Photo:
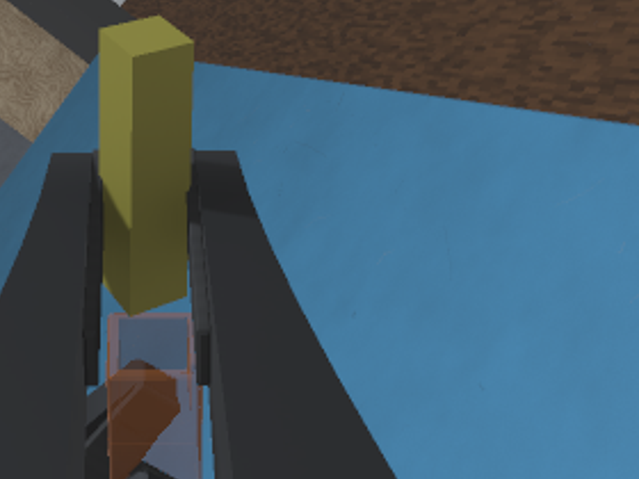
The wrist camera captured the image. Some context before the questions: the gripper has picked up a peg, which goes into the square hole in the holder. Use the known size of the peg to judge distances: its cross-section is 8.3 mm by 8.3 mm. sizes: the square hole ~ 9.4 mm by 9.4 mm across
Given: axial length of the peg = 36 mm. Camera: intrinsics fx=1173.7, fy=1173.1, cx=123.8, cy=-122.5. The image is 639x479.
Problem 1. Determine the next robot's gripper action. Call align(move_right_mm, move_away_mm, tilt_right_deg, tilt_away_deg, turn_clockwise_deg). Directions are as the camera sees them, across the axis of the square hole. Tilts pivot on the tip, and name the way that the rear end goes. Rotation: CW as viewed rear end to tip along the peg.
align(1.4, 1.6, -2, -2, 29)
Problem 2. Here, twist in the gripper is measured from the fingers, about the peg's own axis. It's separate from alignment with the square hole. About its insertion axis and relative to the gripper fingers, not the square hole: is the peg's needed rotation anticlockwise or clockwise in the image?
clockwise
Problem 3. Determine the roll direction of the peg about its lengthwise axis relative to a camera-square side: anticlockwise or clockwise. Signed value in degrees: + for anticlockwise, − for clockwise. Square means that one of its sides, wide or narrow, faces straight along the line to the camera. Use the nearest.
29.8
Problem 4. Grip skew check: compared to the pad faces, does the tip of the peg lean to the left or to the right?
left
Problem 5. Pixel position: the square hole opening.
(153, 342)
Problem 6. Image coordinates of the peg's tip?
(142, 288)
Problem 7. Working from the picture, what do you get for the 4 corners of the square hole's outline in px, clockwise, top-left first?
(118, 318), (187, 317), (190, 368), (117, 369)
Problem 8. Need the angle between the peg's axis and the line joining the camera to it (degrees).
52.2
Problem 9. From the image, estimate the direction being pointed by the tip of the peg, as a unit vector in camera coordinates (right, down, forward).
[-0.01, 0.95, 0.32]
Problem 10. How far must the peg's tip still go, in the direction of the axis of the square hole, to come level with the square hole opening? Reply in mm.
10 mm
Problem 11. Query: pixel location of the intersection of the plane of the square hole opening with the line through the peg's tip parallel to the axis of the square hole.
(143, 351)
